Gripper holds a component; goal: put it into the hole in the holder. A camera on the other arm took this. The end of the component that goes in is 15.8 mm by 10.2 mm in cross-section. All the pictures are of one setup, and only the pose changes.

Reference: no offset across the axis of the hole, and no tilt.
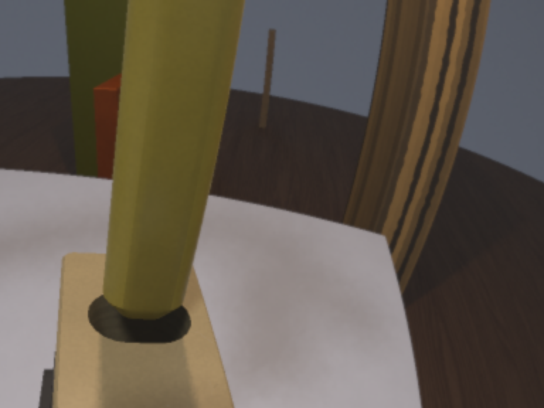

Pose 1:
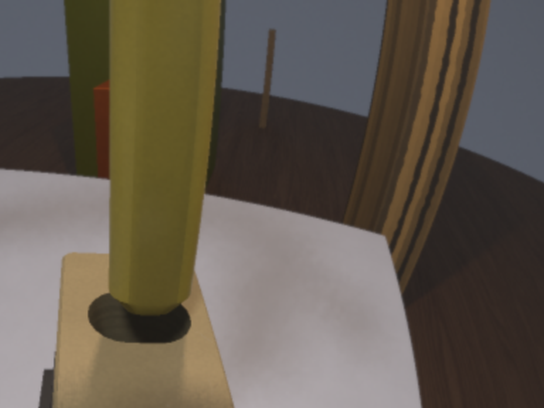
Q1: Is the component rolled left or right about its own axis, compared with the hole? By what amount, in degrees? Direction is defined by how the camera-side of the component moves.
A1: left, 1°
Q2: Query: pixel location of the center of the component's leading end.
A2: (148, 305)

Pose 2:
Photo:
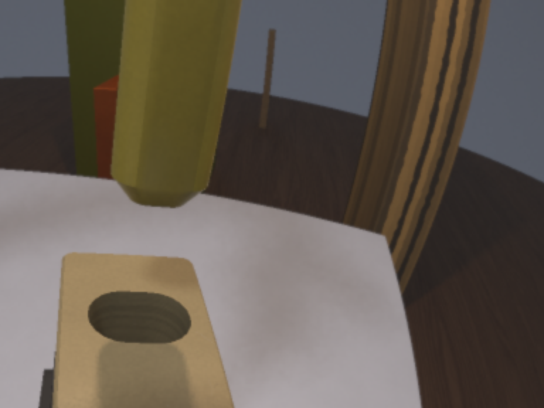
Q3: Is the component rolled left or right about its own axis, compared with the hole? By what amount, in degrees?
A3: 0°
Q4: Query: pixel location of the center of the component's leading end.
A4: (156, 198)

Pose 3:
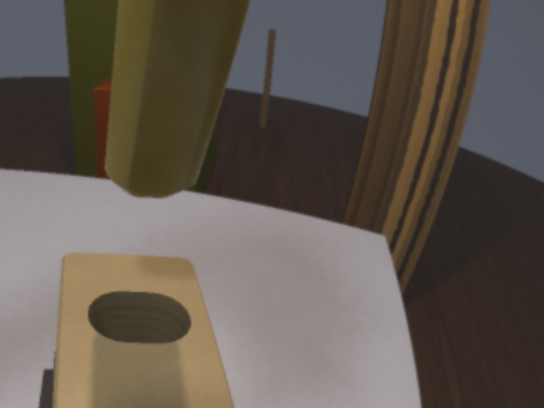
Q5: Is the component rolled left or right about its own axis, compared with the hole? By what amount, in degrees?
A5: right, 2°
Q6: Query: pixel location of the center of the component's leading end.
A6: (148, 185)

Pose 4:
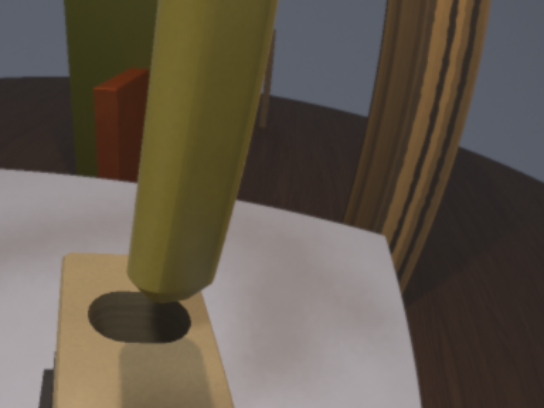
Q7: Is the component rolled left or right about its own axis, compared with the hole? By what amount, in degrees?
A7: right, 15°
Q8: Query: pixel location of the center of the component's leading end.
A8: (167, 290)

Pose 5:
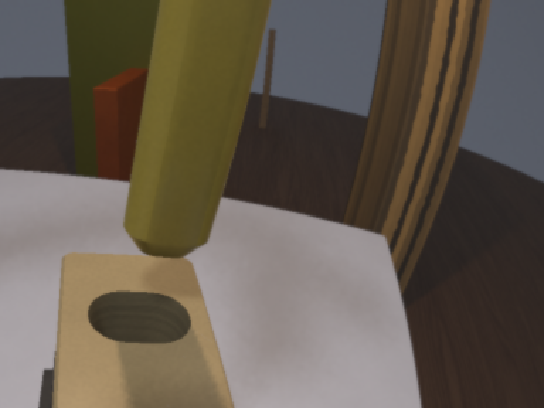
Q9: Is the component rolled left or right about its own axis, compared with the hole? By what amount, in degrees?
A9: right, 1°
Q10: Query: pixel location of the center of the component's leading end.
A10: (162, 248)

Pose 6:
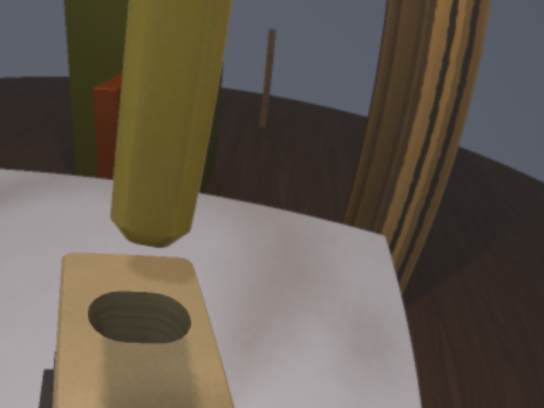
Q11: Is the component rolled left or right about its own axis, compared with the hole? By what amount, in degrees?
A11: left, 14°
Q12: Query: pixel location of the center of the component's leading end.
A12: (148, 237)

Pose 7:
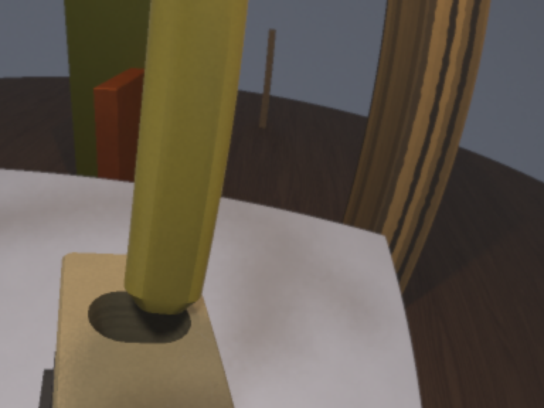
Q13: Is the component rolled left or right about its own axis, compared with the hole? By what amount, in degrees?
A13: left, 5°
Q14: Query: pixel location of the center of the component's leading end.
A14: (160, 305)
